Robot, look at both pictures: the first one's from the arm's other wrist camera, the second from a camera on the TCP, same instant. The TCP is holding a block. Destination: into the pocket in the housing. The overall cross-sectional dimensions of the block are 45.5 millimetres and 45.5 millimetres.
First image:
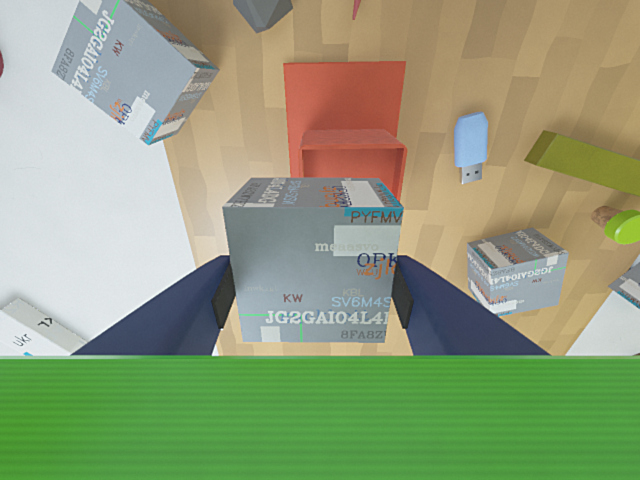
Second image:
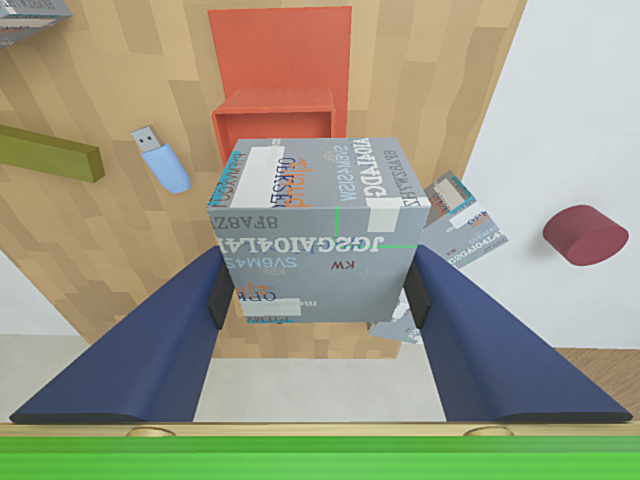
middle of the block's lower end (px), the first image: (315, 235)
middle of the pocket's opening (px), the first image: (350, 196)
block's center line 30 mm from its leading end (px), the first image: (313, 277)
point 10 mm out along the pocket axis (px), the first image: (352, 204)
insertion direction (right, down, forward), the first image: [0.00, -0.51, 0.86]
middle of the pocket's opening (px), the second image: (279, 167)
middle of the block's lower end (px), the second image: (317, 201)
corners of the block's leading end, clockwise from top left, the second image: (238, 138), (395, 136), (374, 247), (261, 248)
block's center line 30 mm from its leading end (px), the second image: (318, 268)
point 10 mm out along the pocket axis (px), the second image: (276, 177)
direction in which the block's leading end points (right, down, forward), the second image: [-0.01, -0.69, 0.72]
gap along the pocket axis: 34.0 mm
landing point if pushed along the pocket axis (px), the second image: (317, 162)
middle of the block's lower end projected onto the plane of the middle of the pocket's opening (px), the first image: (315, 201)

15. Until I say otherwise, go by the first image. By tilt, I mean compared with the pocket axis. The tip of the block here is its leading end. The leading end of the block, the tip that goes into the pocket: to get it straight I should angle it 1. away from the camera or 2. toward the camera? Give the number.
2

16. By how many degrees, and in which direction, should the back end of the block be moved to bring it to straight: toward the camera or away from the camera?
5°, away from the camera

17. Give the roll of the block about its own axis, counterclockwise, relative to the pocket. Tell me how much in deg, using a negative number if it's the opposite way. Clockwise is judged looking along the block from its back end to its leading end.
-1
